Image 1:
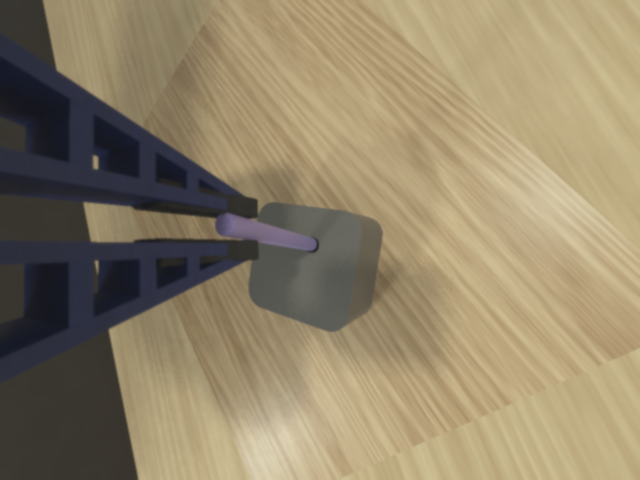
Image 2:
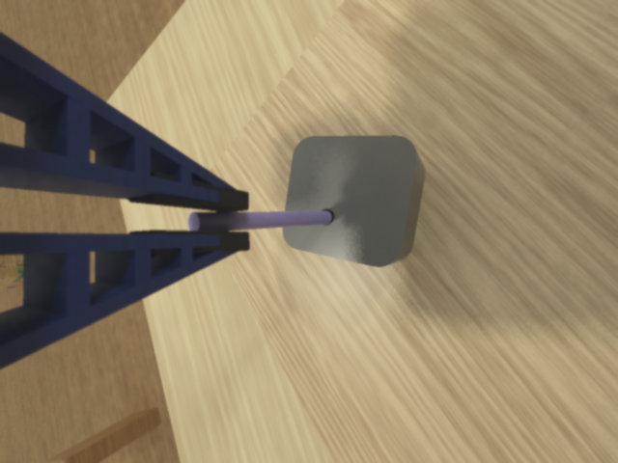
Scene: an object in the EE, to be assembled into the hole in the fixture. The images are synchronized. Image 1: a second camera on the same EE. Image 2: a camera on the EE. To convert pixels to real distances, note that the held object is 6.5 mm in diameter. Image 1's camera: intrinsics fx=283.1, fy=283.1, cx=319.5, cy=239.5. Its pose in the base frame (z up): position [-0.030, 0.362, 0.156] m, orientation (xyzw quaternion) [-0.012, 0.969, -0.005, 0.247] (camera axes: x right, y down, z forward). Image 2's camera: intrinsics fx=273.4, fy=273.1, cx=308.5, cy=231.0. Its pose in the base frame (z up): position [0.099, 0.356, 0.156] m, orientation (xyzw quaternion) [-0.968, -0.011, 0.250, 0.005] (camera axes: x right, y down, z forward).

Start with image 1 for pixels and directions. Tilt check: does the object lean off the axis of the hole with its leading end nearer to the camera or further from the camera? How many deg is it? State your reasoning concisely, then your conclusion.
Leading end at (310, 244)
50 mm back along its center line: (258, 232)
If it were straight, that would be at (236, 243)
The difference has a component of 20.2 px nearer to the camera
At about 2.24 px/mm, that's 20.2 / 2.24 = 9.0 mm
Its back end leans asin(9.0 / 50) = 10° that way, so its leading end points further from the camera
Answer: 10° further

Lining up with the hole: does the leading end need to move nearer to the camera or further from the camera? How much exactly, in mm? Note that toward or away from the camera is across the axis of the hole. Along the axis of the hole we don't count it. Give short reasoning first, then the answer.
Image 1: leading end at (310, 244), hole at (311, 245)
Image 2: leading end at (326, 217), hole at (326, 216)
Let g be the gap along the axis, d the offset away from image 1's camera, and s the offset downward in image 1
s ≈ -0.5 mm
In image 1 it looks 0.6 mm out along the axis: 0.5 g + 0.86 d = 0.6
In image 2 it looks 0.0 mm out along the axis: 0.43 g - 0.89 d + 0.15 s = 0.0
Solving: g = 0.7 mm, d = 0.3 mm
Answer: 0.3 mm nearer

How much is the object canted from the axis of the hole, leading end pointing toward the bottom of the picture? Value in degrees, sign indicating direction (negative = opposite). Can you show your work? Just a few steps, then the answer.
Leading end at (310, 244)
50 mm back along its center line: (258, 232)
If it were straight, that would be at (236, 243)
The difference has a component of 11.3 px toward the top of the picture
At about 2.97 px/mm, that's 11.3 / 2.97 = 3.8 mm
Its back end leans asin(3.8 / 50) = 4° that way, so its leading end points toward the bottom of the picture
Answer: 4

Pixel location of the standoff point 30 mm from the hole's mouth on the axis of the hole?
(274, 245)

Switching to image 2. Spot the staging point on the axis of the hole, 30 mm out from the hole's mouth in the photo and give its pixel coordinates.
(294, 211)

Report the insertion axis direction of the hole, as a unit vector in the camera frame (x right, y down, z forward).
[0.48, 0.02, 0.88]

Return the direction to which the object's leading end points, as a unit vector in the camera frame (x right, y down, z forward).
[0.63, -0.06, 0.77]

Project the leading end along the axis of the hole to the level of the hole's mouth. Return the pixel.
(326, 217)

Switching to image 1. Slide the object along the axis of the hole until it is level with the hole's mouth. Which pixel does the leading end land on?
(311, 244)
